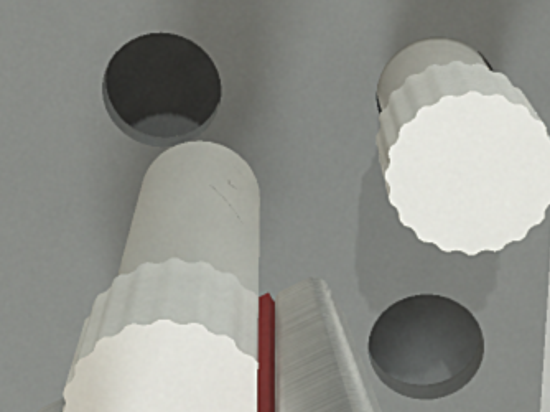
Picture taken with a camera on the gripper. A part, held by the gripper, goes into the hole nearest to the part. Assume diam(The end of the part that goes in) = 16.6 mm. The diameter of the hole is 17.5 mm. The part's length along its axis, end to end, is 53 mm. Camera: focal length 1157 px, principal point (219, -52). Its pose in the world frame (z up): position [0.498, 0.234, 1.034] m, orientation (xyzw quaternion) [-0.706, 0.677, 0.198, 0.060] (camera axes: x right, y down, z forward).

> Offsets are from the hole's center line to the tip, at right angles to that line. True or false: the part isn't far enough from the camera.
False
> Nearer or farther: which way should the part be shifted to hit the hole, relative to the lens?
Nearer
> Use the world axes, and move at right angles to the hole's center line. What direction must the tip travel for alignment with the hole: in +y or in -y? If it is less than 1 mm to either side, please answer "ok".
+y
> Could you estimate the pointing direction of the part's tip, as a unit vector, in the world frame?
[0.00, 0.32, -0.95]
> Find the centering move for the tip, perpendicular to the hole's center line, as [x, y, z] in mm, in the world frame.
[11.7, 5.9, 2.0]
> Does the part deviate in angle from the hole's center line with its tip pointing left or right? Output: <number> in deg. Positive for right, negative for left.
0
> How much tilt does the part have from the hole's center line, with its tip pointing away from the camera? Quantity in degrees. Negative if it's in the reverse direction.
0
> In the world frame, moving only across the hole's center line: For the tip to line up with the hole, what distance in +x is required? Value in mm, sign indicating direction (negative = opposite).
12
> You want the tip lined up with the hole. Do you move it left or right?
left
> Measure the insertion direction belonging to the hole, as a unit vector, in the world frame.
[0.00, 0.32, -0.95]
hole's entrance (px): (161, 90)
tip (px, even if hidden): (200, 194)
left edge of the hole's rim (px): (103, 78)
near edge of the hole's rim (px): (172, 33)
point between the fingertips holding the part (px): (188, 363)
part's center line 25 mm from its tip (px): (188, 280)
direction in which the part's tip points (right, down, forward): [0.04, -0.20, 0.98]
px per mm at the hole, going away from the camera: 6.5
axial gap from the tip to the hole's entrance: 10 mm
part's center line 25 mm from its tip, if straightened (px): (188, 280)
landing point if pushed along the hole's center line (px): (204, 167)
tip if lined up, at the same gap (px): (155, 113)
